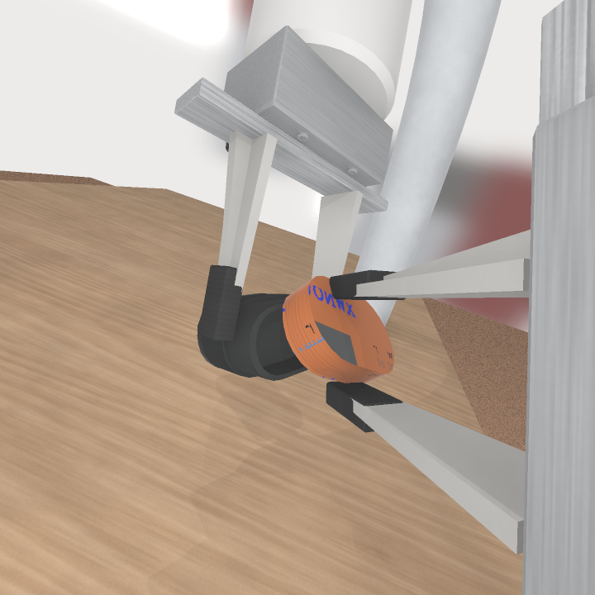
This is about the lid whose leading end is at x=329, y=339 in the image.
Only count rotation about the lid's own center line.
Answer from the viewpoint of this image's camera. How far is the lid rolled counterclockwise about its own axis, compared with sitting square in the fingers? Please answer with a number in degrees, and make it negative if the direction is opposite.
-19.7
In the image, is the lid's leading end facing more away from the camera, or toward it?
Away
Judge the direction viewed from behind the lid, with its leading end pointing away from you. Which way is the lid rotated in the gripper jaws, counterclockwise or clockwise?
Clockwise
